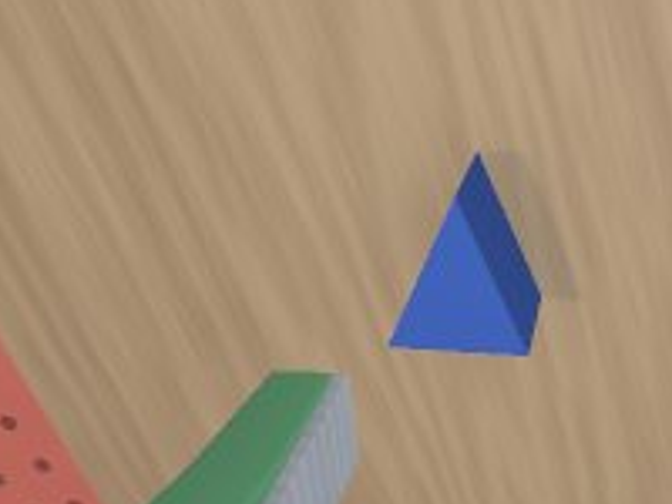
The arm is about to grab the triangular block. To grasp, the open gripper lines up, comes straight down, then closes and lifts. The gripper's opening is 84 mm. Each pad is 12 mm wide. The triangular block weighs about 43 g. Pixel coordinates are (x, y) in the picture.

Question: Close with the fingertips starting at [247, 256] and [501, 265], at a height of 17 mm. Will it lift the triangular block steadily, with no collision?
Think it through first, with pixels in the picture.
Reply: Way in: a finger hits the triangular block at [496, 314].
Answer: No.
